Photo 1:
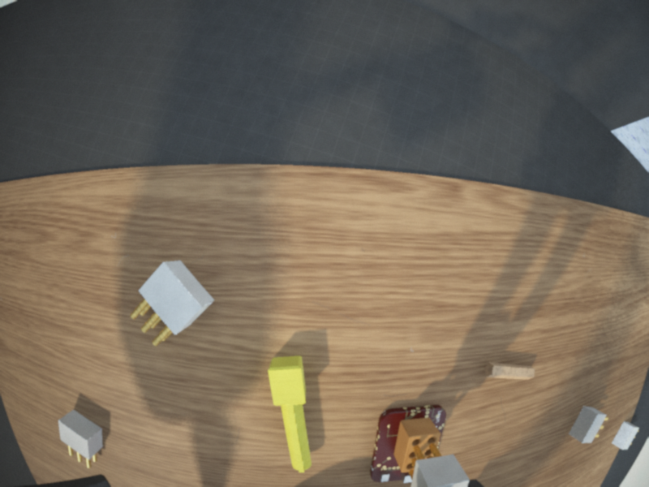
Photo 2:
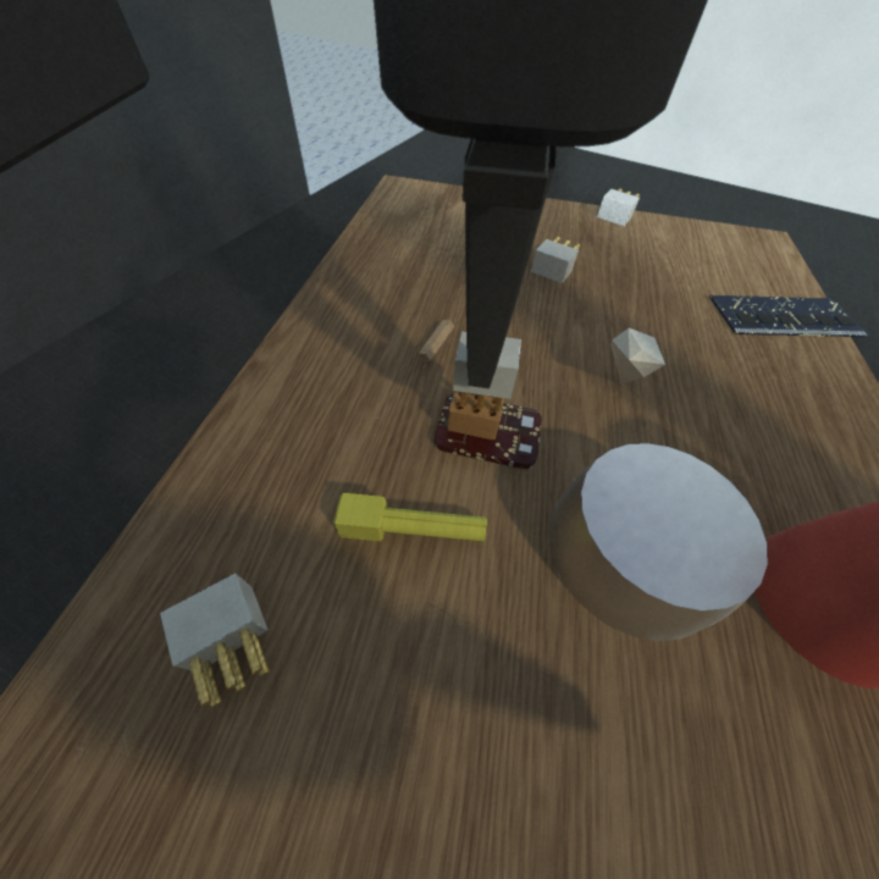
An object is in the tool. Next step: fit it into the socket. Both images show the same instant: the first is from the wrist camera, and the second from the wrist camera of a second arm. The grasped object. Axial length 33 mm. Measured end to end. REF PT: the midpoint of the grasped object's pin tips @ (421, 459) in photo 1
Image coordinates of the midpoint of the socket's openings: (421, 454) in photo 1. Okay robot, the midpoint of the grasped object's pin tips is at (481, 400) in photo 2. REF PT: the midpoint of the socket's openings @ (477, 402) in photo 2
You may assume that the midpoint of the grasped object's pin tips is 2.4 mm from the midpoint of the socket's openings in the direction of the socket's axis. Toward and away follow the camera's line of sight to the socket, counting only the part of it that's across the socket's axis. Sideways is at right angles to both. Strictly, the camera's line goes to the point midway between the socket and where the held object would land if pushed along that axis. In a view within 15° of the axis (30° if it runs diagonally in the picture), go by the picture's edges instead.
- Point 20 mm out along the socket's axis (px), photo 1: (435, 479)
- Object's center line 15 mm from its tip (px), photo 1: (430, 478)
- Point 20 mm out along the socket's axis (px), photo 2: (482, 372)
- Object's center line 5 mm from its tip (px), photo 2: (482, 393)
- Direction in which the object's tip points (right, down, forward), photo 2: [-0.01, 0.54, 0.84]
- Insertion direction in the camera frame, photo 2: [-0.04, 0.59, 0.81]
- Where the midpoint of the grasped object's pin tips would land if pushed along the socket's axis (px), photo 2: (480, 403)
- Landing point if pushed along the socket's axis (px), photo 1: (420, 456)
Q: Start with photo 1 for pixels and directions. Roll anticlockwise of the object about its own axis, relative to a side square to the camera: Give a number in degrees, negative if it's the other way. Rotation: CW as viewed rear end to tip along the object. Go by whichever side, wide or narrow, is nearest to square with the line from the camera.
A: -25.3
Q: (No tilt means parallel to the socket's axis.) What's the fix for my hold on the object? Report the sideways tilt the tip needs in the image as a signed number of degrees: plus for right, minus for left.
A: -2.3°
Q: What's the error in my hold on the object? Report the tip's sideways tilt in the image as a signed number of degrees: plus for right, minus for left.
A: 2.3°
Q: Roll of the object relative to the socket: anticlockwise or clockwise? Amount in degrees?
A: 2.9 deg anticlockwise
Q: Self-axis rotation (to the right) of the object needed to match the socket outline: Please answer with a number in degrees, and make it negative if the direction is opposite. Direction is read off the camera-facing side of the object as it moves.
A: 2.9
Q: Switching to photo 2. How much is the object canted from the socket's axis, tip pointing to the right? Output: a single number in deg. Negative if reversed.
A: 1.3
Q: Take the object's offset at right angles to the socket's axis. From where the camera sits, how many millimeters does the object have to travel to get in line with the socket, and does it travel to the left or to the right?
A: 1.6 mm, to the left
